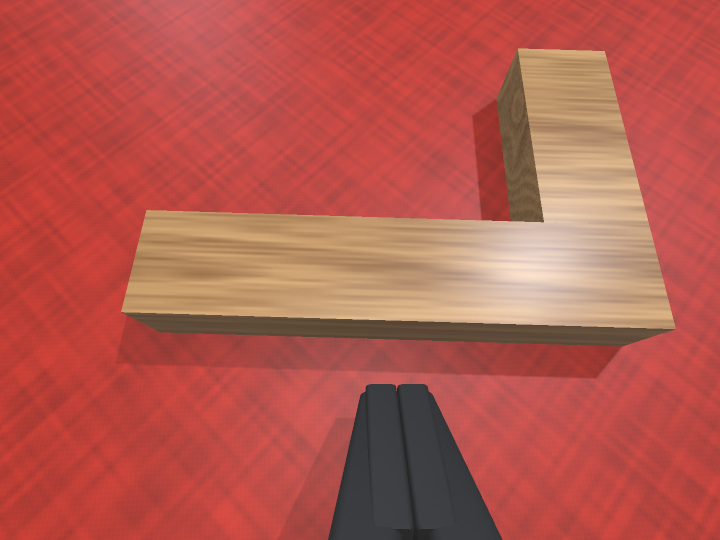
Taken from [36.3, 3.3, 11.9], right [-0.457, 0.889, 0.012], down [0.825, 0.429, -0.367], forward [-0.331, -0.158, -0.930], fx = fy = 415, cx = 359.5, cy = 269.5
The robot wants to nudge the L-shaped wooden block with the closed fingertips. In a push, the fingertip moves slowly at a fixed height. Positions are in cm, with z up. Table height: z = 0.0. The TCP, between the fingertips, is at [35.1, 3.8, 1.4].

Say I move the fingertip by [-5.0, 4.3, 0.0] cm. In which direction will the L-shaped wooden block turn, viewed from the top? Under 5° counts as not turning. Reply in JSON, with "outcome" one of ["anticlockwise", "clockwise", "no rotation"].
{"outcome": "anticlockwise"}
